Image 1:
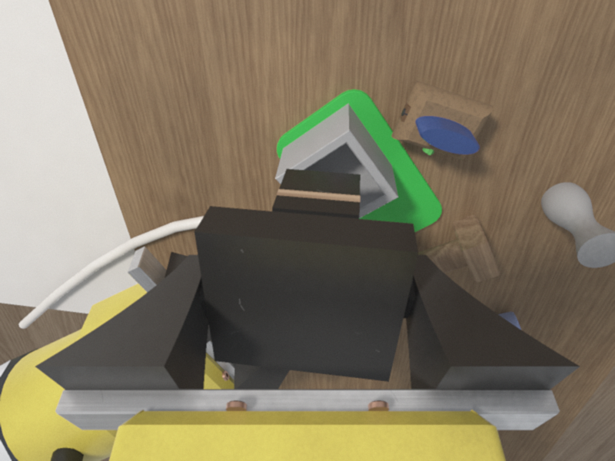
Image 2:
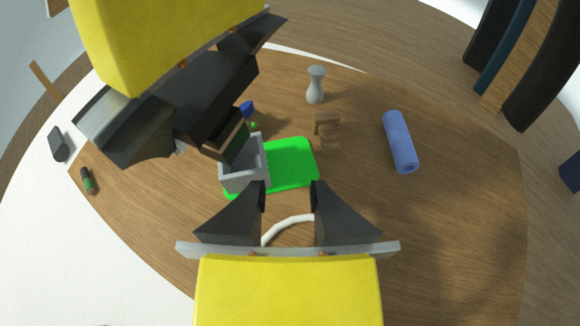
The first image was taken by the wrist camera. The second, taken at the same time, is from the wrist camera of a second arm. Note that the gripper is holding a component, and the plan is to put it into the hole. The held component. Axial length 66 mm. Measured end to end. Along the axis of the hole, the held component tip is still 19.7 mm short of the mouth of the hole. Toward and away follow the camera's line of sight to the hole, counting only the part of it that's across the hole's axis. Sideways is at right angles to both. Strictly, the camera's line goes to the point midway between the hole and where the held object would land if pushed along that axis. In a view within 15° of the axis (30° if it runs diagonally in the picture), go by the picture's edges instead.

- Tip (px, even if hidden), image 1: (321, 201)
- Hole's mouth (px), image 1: (337, 188)
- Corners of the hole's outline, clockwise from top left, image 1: (288, 180), (346, 143), (384, 195), (328, 226)
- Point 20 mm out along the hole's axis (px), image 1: (336, 212)
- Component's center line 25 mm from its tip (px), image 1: (315, 235)
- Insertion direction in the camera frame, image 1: [0.07, -0.60, 0.79]
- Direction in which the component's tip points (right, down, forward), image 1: [0.12, -0.56, 0.82]
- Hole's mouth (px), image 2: (240, 154)
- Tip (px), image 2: (225, 145)
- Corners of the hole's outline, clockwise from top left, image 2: (221, 143), (256, 135), (261, 166), (223, 174)
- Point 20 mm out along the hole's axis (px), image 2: (235, 140)
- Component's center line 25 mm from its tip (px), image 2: (214, 125)
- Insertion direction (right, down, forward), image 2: [0.02, 0.48, 0.88]
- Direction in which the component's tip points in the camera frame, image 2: [0.09, 0.46, 0.89]
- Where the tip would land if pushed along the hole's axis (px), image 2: (231, 158)
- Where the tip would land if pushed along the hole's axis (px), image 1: (323, 178)
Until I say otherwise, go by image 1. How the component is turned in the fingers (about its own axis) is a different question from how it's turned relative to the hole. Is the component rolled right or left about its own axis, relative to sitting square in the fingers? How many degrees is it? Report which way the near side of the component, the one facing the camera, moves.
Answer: 2° right
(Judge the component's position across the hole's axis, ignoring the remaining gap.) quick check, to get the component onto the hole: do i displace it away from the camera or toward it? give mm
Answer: away from the camera, 5 mm
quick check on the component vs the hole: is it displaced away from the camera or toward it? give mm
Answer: toward the camera, 5 mm
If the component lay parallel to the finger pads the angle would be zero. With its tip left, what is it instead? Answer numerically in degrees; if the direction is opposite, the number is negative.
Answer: -7
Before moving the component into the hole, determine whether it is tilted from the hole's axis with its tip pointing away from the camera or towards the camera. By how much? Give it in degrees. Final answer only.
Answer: 3° away
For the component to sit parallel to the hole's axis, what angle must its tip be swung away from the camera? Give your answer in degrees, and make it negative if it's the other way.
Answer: -3
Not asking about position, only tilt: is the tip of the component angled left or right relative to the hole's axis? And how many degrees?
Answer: 3° right
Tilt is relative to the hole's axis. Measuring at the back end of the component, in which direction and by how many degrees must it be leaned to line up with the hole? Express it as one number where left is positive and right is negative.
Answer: -3°
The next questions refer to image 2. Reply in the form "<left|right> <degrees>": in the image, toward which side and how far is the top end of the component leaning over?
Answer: left 4
